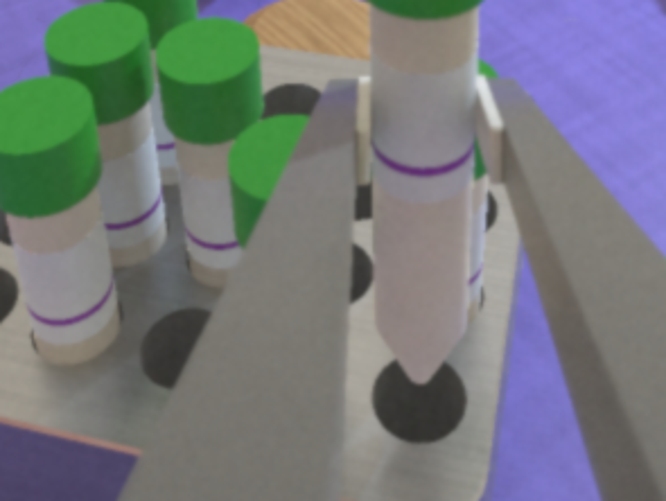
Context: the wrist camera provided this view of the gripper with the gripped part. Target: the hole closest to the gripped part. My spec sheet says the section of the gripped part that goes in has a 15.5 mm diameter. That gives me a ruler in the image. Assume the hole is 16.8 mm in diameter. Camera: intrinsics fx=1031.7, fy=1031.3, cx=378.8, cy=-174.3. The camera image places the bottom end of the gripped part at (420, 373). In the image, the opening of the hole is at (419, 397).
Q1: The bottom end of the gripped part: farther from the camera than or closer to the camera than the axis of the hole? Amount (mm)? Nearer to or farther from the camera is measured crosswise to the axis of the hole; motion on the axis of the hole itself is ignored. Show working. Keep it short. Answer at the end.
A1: Bottom at (420, 373), hole at (419, 397)
Gap along the axis ≈ 7.8 mm
Pushed straight in, it lands at (419, 402)
Its miss has a component of 5.6 px closer to the camera
Scale that way ≈ 5.4 px/mm
Offset = 5.6 / 5.4 = 1.0 mm
Final answer: Closer, 1.0 mm
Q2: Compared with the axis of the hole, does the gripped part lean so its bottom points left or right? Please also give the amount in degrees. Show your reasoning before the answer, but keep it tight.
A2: Bottom at (420, 373)
50 mm back along its center line: (422, 145)
If it were straight, that would be at (424, 154)
The difference has a component of 2.4 px left
At about 6.67 px/mm, that's 2.4 / 6.67 = 0.4 mm
Its back end leans asin(0.4 / 50) = 0° that way
Final answer: 0 degrees
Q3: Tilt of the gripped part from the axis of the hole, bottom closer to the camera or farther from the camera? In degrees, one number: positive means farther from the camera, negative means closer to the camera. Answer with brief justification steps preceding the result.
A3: If it were straight, the gripped part would be seen about 35° from end-on
It's seen about 38° from end-on
Its back end leans 38 - 35 = 3° farther from the camera, so its bottom points closer to the camera
Final answer: -3
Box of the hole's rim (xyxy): [371, 353, 467, 443]
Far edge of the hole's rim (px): (420, 353)
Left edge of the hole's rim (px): (371, 394)
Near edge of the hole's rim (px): (418, 443)
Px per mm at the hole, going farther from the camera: 5.4
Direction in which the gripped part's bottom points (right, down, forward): [0.01, 0.91, 0.41]
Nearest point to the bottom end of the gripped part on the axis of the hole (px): (419, 367)
